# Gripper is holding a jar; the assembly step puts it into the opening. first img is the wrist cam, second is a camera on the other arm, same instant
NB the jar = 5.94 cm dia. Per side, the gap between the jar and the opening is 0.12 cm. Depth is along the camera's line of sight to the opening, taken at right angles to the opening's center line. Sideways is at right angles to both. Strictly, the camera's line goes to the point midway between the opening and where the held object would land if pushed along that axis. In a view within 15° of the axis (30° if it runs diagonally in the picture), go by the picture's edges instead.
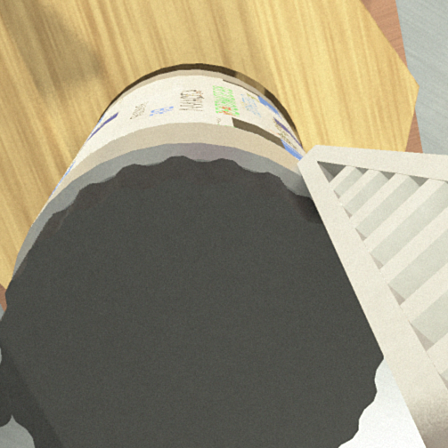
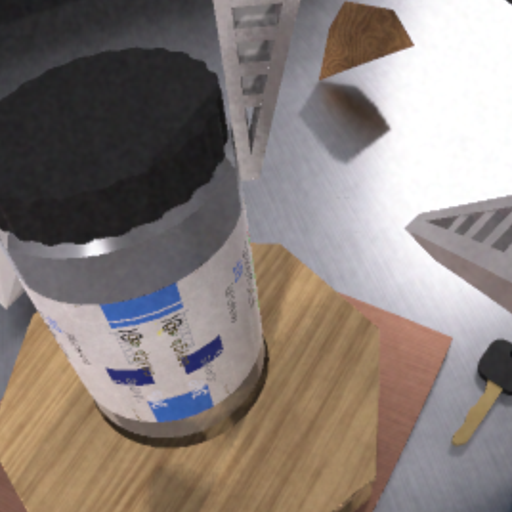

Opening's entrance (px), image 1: (195, 175)
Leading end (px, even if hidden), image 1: (193, 179)
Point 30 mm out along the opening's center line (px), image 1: (195, 210)
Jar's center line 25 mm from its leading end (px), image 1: (192, 208)
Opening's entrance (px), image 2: (177, 364)
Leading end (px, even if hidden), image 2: (175, 358)
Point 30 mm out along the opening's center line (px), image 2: (157, 310)
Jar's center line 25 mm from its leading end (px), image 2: (158, 312)
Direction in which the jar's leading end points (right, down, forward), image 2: [0.10, 0.50, 0.86]
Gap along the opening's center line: 5 mm
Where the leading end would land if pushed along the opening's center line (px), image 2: (177, 366)
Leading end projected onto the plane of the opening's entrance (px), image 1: (193, 174)
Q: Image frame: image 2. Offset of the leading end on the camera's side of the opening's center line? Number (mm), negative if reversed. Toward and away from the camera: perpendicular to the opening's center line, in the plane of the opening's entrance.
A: 1
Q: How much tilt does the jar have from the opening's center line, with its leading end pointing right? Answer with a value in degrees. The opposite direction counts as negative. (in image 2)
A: 0
